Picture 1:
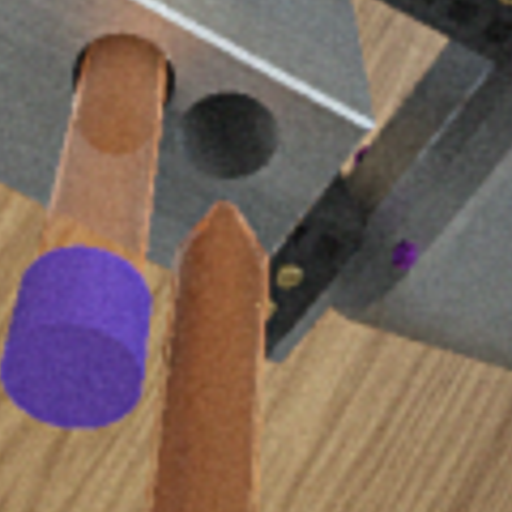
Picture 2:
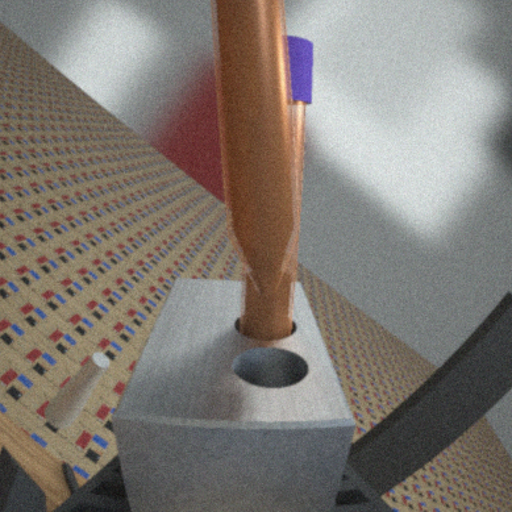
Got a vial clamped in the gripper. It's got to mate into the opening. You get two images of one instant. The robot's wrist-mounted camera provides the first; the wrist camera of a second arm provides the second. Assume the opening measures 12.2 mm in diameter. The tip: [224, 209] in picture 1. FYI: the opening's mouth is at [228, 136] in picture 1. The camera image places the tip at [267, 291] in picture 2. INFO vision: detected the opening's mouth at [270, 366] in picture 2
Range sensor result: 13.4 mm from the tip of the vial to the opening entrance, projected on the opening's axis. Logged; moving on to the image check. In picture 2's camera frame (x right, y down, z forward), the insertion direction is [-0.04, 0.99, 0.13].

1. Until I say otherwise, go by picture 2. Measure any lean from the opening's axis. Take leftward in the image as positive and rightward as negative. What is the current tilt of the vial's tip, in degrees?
-6.2°
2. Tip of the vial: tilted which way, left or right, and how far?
6.2° to the right
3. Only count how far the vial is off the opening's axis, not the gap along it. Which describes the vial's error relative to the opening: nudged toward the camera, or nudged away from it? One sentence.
It's nudged toward the camera.
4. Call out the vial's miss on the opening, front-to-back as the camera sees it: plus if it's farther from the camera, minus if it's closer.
-0.7 mm
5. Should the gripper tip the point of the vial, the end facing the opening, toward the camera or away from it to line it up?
Toward the camera
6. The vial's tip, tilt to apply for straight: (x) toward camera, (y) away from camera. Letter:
x
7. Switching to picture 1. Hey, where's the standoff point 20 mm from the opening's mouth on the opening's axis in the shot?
[226, 232]
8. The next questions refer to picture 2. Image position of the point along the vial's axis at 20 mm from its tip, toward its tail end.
[258, 153]
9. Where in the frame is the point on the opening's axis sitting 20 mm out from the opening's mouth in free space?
[279, 247]
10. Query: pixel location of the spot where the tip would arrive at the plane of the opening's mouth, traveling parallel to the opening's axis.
[262, 368]
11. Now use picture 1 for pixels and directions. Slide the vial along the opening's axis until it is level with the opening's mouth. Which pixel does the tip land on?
[226, 147]
